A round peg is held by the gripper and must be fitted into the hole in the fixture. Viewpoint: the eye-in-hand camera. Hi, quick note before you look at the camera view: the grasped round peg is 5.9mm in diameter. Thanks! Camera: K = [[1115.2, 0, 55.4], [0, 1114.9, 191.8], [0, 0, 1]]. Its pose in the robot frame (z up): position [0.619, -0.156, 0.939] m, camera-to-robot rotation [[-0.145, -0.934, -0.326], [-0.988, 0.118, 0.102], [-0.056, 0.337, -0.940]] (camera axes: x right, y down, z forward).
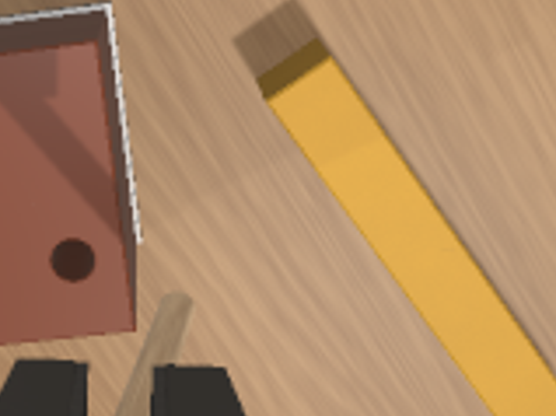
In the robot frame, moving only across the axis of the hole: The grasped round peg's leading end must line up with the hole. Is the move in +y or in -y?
+y
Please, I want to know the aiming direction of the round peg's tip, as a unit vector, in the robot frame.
[-0.13, -0.15, -0.98]
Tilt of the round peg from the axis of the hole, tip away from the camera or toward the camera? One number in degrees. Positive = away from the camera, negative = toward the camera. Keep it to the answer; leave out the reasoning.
1
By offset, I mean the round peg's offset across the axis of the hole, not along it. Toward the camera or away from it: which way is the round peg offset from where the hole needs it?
Away
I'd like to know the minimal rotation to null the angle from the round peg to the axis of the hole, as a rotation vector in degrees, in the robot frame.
[8, -2, -1]
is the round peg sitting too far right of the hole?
yes
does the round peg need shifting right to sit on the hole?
no
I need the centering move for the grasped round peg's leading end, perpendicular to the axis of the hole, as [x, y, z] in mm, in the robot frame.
[6.9, 16.9, -0.6]
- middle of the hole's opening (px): [72, 260]
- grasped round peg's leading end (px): [177, 308]
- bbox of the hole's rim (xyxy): [51, 239, 94, 281]
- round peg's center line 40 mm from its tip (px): [141, 408]
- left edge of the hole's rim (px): [51, 259]
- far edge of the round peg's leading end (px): [176, 325]
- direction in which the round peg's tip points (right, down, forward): [0.22, -0.23, 0.95]
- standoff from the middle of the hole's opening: 10.3 mm
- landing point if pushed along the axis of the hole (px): [175, 287]
